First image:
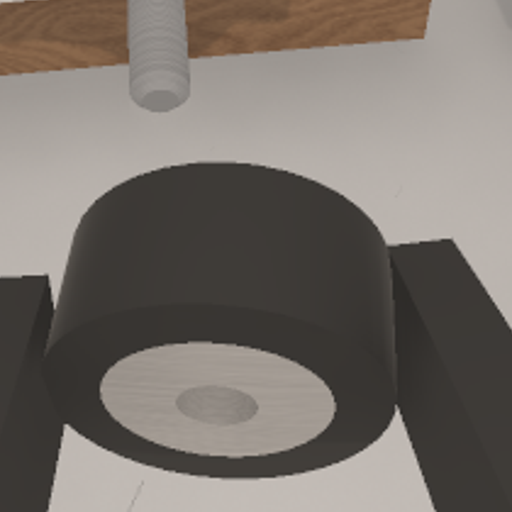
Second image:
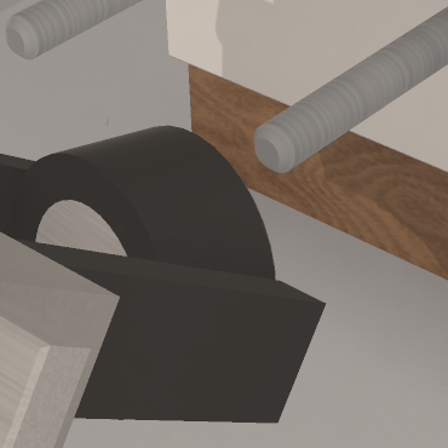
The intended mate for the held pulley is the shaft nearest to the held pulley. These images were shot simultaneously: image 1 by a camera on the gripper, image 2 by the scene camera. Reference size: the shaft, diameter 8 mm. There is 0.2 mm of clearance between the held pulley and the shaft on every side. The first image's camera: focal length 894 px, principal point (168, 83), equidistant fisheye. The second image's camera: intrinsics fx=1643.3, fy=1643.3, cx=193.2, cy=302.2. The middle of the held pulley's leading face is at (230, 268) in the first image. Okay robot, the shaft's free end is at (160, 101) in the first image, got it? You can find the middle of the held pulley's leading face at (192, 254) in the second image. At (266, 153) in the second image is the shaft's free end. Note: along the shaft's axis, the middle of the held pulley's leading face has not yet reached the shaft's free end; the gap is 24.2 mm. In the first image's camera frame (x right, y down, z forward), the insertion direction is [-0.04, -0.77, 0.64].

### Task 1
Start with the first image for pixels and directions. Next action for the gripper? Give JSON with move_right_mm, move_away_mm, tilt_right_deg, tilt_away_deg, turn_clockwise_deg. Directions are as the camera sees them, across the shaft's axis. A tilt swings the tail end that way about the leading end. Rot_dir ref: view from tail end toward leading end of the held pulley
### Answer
{"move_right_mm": -7.1, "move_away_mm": -1.5, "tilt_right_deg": 9, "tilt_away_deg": 10, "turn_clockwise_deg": 0}
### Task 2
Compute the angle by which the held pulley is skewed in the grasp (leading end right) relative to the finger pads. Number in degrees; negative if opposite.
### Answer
9
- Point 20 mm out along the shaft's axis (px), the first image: (167, 235)
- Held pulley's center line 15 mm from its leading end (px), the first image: (219, 380)
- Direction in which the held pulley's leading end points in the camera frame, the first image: [0.12, -0.65, 0.75]
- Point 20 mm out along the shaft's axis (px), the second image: (175, 212)
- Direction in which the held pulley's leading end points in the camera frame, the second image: [0.77, -0.27, 0.57]
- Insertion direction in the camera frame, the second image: [0.68, -0.48, 0.56]
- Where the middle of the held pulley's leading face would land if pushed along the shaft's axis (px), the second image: (303, 178)
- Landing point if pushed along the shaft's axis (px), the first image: (215, 104)
